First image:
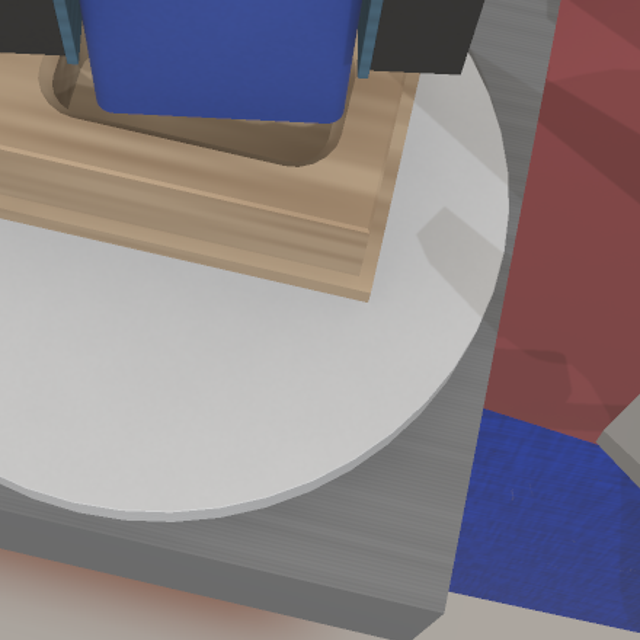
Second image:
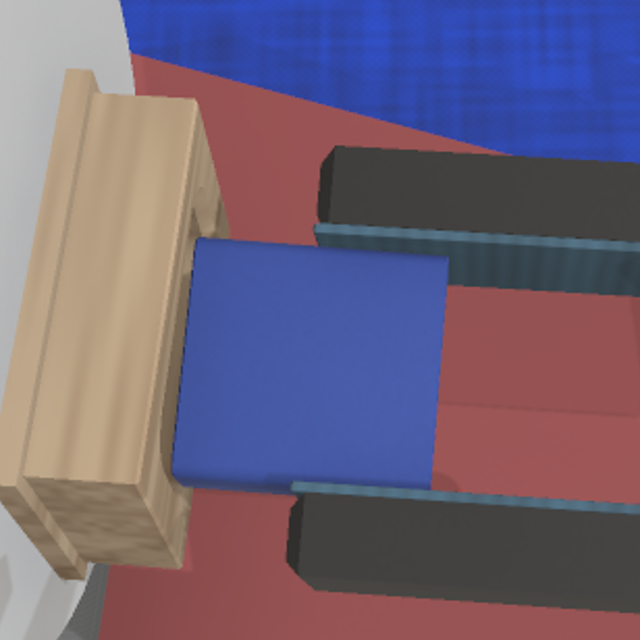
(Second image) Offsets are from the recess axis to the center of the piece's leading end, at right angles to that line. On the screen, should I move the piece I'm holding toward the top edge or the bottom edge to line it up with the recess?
top

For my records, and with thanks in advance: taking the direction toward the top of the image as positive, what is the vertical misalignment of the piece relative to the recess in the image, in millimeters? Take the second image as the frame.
-2.8 mm

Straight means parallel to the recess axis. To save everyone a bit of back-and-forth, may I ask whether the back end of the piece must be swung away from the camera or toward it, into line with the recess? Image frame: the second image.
Toward

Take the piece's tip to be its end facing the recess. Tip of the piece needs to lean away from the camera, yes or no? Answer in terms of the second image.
Yes

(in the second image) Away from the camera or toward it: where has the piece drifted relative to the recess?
Toward it

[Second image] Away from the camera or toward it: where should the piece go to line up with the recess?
Away from it

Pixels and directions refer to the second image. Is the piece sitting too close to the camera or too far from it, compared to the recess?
Too close
